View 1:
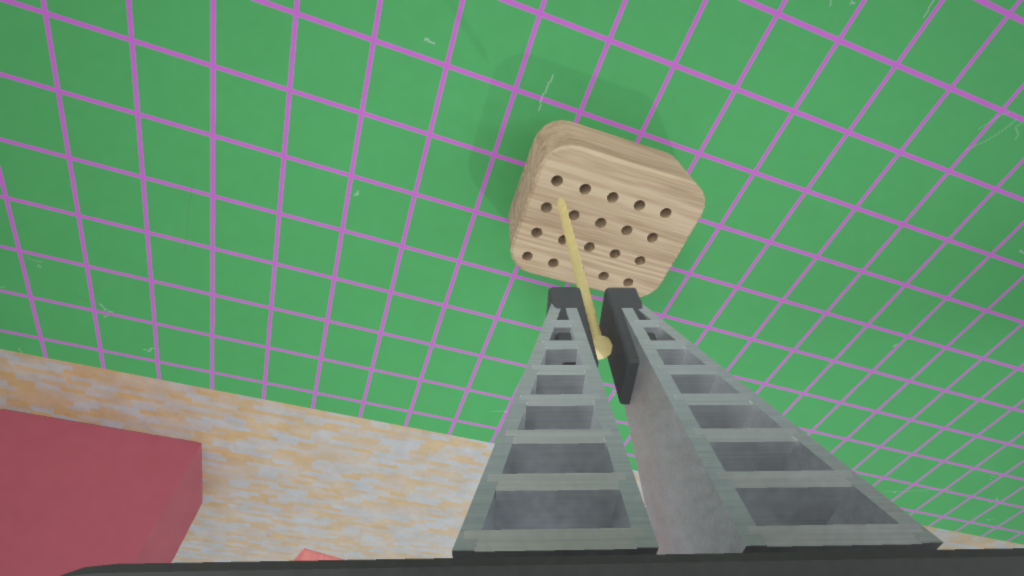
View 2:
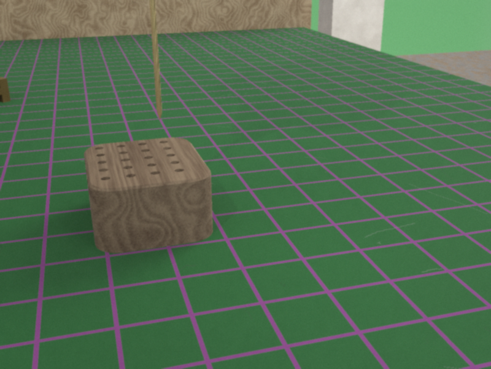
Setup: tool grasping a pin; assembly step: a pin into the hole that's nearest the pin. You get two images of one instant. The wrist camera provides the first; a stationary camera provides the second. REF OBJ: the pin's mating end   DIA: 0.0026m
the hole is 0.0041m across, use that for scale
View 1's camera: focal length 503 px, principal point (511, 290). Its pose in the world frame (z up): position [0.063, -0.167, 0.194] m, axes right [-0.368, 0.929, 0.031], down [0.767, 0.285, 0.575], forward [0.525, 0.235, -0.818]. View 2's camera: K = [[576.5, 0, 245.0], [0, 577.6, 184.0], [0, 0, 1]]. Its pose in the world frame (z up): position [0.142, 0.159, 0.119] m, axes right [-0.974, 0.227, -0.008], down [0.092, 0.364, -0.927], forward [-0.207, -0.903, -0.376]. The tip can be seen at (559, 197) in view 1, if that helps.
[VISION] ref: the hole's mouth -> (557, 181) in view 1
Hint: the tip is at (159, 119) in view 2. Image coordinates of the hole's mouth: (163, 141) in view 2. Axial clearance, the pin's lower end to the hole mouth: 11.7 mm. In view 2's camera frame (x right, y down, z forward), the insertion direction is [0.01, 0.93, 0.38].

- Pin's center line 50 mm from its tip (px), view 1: (581, 283)
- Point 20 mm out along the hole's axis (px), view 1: (563, 206)
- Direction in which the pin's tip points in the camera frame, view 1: [-0.03, -0.57, 0.82]
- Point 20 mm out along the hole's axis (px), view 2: (160, 103)
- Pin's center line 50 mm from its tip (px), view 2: (153, 15)
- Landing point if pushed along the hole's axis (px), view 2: (161, 142)
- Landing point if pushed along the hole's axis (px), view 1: (556, 183)
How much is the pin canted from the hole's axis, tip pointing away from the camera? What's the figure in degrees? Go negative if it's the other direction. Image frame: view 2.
0
